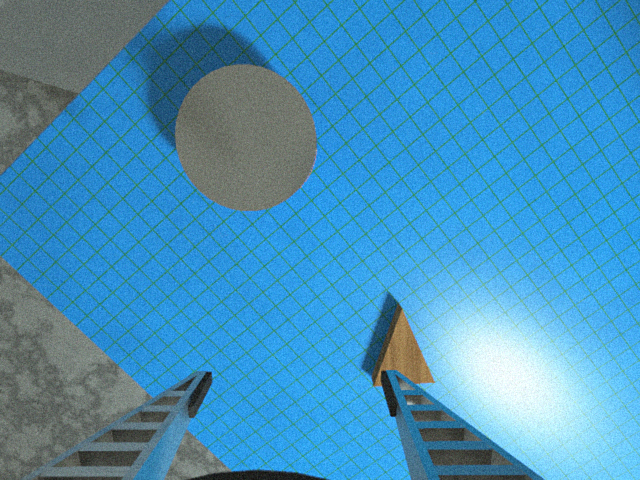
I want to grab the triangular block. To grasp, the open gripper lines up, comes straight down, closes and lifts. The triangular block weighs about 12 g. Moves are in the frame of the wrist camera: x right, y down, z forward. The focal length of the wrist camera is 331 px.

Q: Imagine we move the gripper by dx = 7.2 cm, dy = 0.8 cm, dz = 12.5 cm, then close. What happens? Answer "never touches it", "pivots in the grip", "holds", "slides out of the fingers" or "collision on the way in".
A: holds
